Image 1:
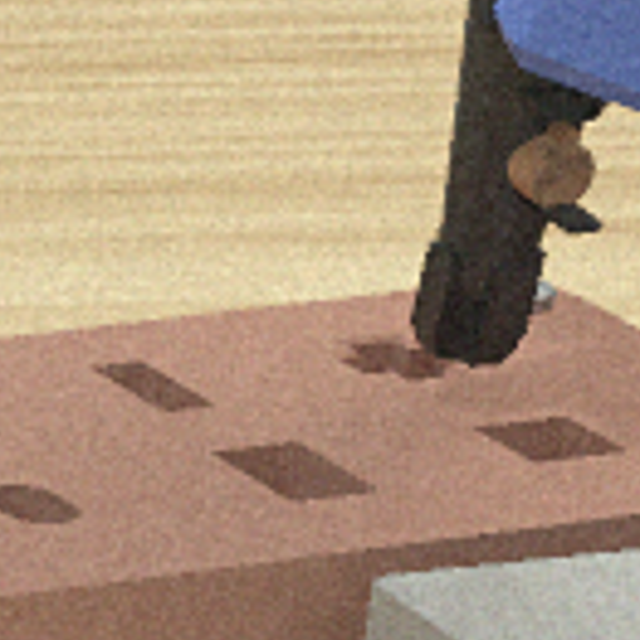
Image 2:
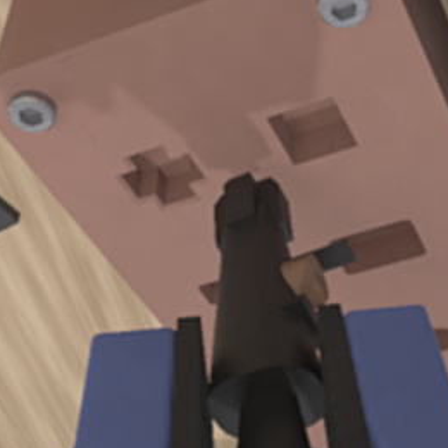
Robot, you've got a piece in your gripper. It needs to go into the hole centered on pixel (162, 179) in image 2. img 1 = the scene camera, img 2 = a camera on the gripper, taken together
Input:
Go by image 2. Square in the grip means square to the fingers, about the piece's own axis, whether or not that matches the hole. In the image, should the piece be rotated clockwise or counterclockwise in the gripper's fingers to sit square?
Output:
clockwise
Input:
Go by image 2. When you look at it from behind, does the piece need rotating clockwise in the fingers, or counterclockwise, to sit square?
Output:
clockwise
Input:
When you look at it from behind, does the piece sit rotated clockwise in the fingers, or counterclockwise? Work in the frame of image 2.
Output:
counterclockwise
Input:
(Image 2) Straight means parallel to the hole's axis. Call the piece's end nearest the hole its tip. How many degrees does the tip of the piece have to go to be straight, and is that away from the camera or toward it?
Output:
4.9°, toward the camera
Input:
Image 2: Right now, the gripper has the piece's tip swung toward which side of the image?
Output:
Left
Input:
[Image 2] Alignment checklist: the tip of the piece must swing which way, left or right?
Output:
right
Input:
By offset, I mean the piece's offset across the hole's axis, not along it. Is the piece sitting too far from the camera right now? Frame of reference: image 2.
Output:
No
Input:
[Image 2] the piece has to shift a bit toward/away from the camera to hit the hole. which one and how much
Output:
away, 3 mm
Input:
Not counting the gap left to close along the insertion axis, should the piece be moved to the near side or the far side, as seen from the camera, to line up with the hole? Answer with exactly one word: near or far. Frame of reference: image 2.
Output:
far
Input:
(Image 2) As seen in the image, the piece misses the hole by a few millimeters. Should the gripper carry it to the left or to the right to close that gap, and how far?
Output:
To the left, 10 mm
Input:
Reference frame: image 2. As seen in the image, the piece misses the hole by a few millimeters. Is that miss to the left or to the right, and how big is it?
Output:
To the right, 10 mm
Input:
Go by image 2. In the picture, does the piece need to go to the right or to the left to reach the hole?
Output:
It needs to go to the left.
